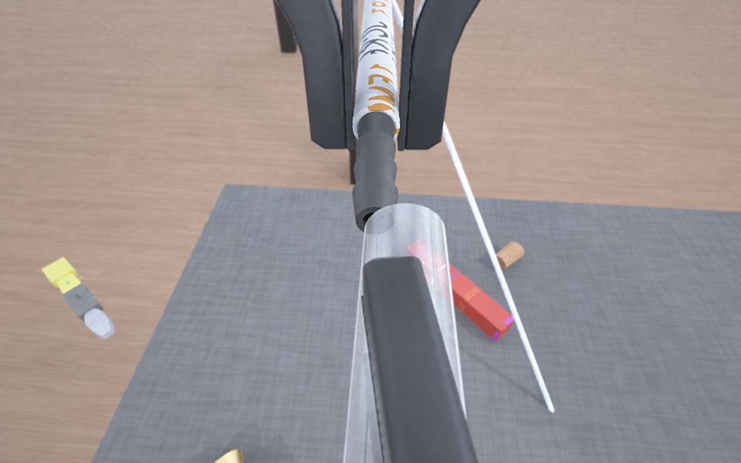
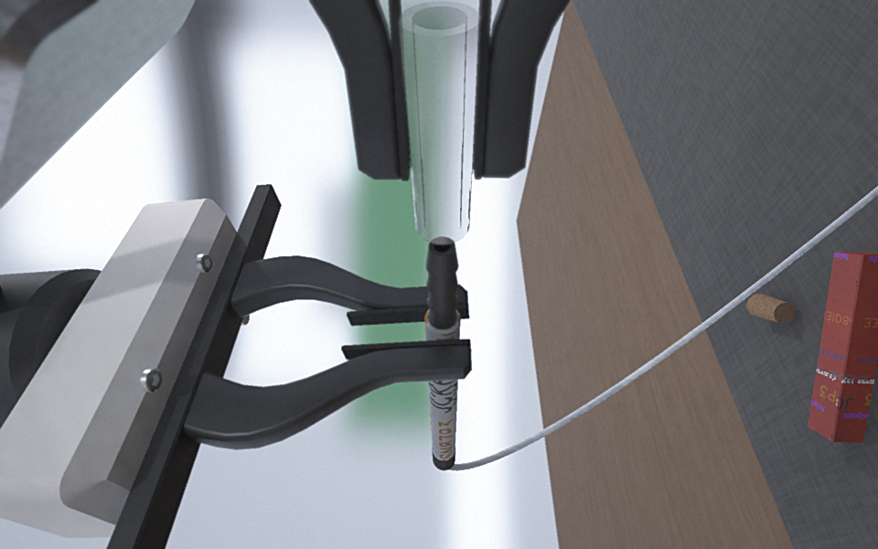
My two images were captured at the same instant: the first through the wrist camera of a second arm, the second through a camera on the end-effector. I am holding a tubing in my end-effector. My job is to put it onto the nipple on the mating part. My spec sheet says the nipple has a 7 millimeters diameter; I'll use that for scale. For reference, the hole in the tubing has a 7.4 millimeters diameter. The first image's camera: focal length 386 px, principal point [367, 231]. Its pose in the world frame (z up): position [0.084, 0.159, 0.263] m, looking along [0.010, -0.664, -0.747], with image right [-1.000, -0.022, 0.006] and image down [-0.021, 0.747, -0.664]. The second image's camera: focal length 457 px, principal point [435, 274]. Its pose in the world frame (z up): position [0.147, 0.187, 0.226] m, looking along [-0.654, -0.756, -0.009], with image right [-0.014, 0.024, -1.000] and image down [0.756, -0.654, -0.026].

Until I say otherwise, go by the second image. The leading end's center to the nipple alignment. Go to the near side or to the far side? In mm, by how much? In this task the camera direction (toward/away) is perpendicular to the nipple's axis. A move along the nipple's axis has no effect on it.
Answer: 4.1 mm to the near side
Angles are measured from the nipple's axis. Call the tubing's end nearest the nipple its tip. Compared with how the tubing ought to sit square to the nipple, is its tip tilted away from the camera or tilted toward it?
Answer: Away from the camera
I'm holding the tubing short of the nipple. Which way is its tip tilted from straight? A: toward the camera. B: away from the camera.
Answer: B
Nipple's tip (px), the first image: [374, 221]
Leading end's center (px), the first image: [404, 231]
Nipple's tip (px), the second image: [442, 246]
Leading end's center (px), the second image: [442, 225]
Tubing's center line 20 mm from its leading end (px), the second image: [441, 141]
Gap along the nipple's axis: 1.8 mm
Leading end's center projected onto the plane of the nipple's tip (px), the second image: [442, 231]
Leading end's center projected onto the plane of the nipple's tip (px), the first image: [403, 222]
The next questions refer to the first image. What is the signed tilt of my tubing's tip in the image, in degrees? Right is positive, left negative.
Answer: 2°
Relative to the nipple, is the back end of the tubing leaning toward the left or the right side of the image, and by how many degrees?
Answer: Toward the left side, 2 degrees
